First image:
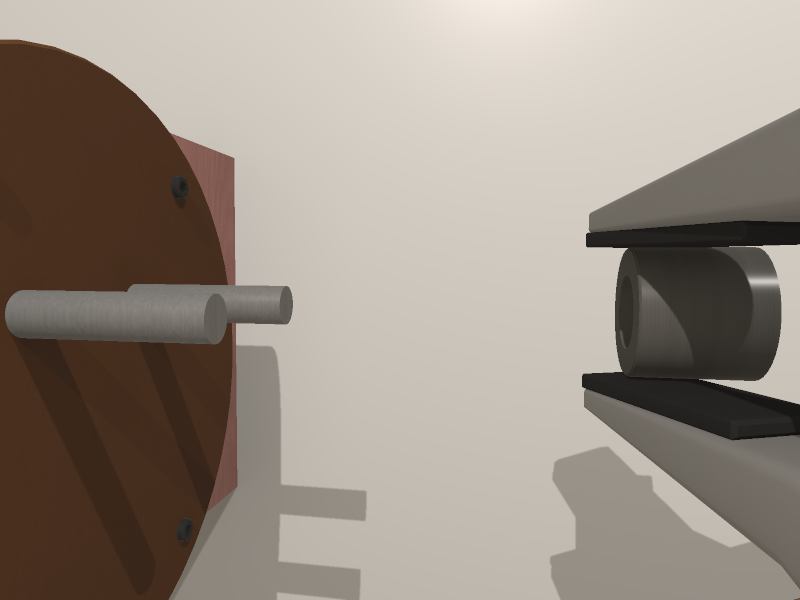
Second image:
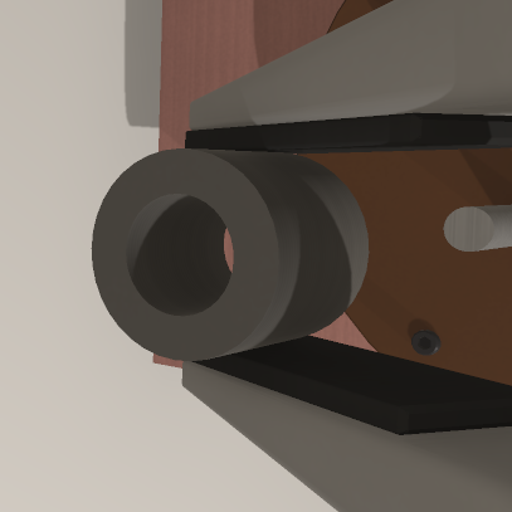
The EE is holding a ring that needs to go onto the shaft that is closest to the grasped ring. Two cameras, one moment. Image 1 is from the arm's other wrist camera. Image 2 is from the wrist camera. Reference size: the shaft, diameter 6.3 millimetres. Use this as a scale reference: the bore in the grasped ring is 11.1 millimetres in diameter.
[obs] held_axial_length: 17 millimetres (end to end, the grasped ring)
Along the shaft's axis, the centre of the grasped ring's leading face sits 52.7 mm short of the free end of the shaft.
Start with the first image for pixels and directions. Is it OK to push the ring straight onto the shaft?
Yes. It's lined up and straight, so slide it straight on.

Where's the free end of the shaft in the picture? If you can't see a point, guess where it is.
[286, 305]

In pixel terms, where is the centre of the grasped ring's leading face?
[625, 311]

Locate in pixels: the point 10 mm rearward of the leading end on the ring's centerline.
[697, 313]

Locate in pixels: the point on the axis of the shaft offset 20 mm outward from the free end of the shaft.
[408, 307]

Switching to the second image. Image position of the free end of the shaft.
[468, 229]

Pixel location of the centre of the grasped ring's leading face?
[273, 245]

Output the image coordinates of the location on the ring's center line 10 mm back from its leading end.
[220, 250]

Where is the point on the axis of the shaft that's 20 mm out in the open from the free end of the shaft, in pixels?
[410, 234]

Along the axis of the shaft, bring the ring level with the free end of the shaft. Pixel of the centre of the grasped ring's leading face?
[462, 228]

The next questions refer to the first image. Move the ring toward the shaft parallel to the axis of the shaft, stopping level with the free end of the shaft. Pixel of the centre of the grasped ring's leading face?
[288, 305]
